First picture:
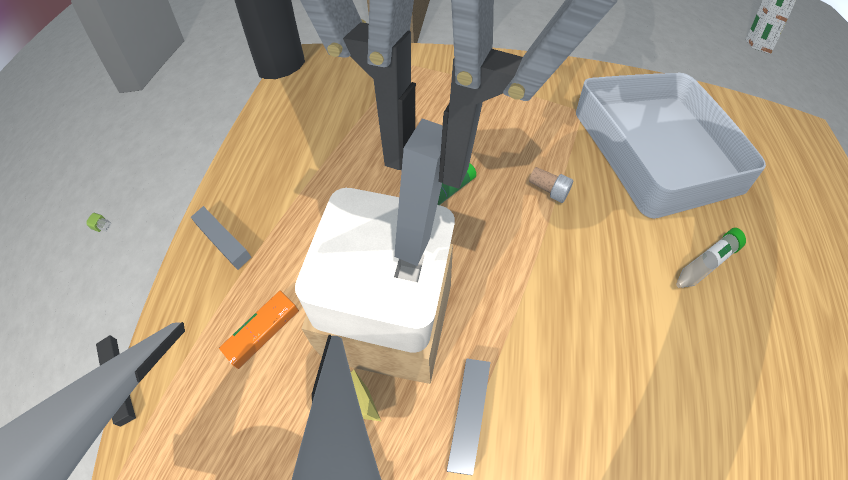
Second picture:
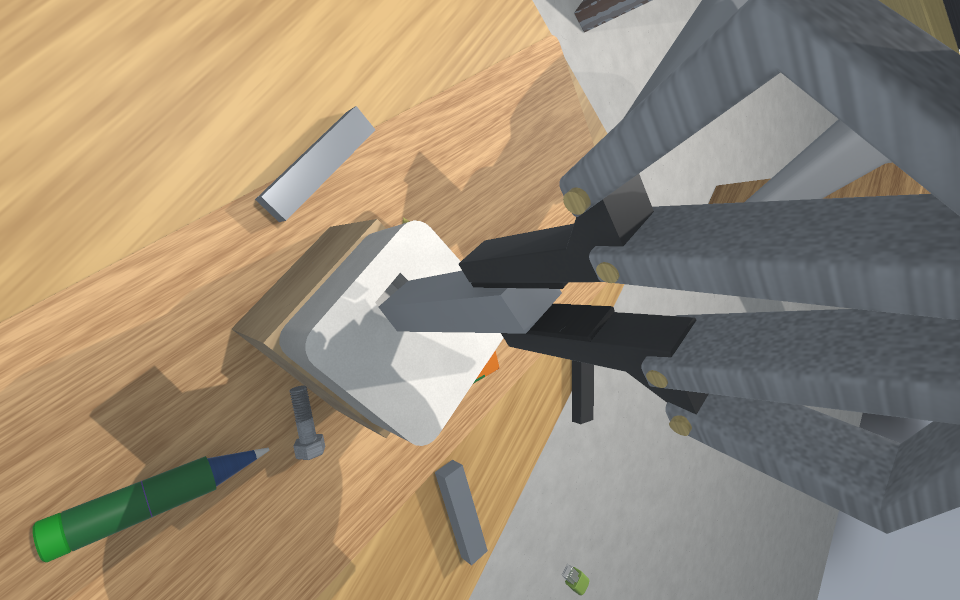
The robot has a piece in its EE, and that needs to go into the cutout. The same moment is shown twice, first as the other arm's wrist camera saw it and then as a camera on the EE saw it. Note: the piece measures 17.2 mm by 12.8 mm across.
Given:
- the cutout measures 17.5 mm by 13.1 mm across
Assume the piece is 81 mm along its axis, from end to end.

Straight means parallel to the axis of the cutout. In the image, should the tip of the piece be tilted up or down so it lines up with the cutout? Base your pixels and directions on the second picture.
up
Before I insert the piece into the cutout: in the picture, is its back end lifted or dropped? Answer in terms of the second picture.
Lifted
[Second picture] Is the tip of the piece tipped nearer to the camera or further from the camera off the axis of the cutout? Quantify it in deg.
further, 1°
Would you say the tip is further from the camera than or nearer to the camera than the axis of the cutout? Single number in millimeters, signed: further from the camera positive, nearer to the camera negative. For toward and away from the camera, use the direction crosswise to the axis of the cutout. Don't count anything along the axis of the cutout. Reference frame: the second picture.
-3.2
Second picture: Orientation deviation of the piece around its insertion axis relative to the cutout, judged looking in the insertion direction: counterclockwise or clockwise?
clockwise
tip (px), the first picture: (412, 248)
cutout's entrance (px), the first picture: (409, 265)
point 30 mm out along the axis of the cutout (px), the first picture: (411, 235)
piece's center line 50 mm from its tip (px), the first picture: (421, 189)
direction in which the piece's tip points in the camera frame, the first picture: [-0.10, 0.51, 0.86]
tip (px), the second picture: (402, 305)
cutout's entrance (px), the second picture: (398, 297)
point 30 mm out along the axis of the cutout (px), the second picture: (433, 296)
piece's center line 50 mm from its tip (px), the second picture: (469, 299)
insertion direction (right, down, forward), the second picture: [-0.58, 0.00, 0.81]
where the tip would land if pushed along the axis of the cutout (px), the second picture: (391, 305)
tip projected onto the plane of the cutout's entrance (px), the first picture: (411, 258)
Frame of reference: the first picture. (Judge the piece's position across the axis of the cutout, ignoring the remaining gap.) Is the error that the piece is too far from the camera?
Yes
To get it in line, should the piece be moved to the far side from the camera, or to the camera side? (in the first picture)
To the camera side, 4.6 mm.
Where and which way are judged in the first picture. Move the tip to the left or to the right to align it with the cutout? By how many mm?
left, 0.9 mm
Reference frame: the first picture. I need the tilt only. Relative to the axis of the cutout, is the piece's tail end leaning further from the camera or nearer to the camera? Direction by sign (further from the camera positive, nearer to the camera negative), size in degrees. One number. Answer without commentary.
-1
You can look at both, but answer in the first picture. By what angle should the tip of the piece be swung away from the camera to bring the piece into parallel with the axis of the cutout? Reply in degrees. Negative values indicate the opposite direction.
-1
